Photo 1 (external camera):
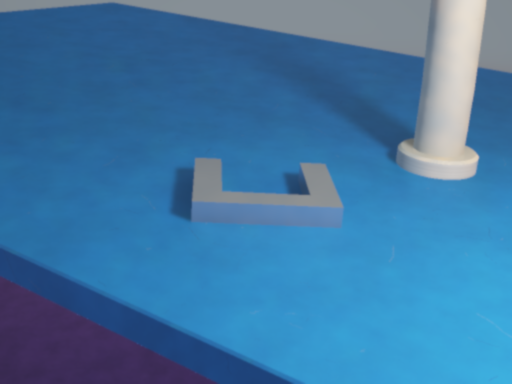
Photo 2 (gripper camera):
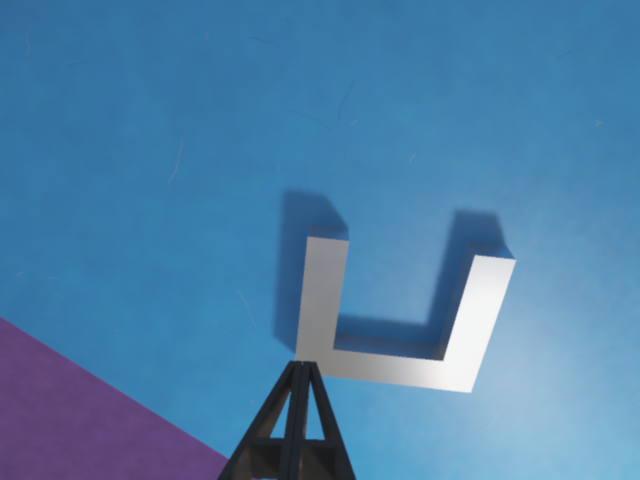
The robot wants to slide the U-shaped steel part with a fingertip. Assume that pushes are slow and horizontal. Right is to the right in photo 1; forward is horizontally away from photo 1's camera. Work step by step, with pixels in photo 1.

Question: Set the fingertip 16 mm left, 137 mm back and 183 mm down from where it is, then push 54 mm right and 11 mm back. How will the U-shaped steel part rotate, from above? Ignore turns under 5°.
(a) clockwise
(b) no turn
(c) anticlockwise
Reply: Center of mass: [264, 195]
Path: [173, 193] to [231, 202]
Looking along the push, its line passes 34 mm right of the center of mass.
Pushing on the right turns it counterclockwise.
Answer: c
